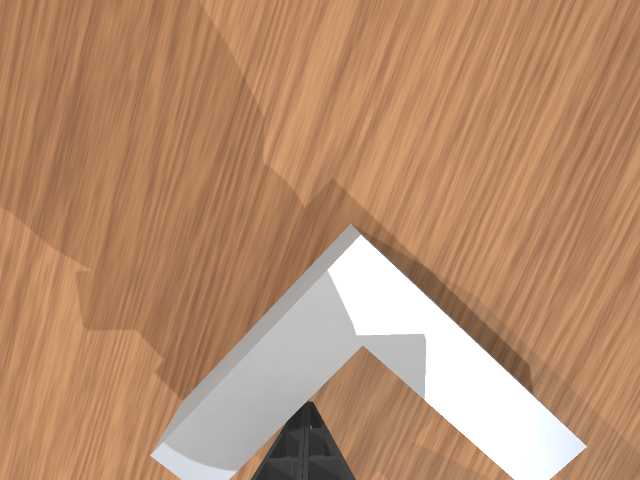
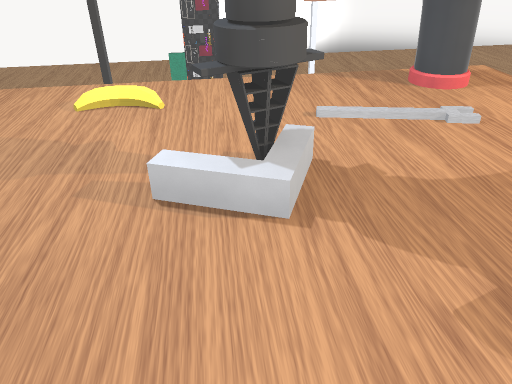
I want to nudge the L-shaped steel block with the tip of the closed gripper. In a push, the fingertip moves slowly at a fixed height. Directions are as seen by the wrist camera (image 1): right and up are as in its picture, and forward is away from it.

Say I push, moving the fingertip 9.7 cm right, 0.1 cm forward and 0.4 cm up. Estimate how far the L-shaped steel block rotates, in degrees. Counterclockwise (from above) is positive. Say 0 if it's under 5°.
18

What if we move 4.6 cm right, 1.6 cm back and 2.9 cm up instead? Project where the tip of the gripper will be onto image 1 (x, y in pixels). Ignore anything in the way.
(418, 358)
